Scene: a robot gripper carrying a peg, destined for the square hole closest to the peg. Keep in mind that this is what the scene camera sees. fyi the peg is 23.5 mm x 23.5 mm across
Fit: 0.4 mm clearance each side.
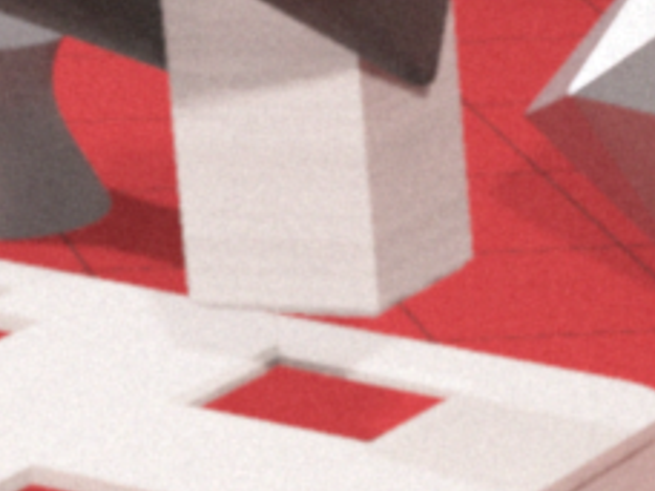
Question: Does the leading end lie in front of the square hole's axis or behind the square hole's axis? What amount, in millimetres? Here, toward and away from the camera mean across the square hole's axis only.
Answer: in front, 2 mm
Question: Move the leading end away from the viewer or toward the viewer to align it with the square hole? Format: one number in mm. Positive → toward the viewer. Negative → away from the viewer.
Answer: -2
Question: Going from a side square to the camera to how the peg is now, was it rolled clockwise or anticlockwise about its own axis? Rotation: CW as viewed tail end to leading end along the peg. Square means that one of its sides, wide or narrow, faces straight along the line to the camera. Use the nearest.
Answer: clockwise
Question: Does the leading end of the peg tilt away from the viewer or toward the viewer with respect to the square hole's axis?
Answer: toward
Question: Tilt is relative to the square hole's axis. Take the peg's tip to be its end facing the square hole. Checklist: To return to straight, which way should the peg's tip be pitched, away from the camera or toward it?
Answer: The tip should be pitched 3.2° away from the camera.
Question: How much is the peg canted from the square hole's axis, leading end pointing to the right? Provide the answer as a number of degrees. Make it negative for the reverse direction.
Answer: 6.7
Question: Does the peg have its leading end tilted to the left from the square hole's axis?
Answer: no
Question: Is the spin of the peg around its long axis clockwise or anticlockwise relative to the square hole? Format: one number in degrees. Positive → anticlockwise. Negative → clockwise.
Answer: 1.5
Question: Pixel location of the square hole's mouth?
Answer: (321, 392)
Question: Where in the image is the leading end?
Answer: (332, 289)
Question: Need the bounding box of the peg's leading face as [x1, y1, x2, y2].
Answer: [204, 262, 459, 316]
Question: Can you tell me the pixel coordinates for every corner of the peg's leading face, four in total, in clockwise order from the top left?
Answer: (204, 309), (292, 262), (459, 268), (374, 316)
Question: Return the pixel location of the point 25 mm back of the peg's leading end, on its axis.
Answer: (314, 71)
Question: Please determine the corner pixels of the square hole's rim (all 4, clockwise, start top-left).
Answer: (175, 401), (280, 346), (466, 383), (365, 440)
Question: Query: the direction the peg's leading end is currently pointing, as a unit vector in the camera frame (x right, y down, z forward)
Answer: [0.10, 0.96, 0.24]
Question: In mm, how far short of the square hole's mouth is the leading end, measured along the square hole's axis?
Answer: 13 mm
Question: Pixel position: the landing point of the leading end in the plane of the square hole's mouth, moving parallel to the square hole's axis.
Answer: (329, 396)
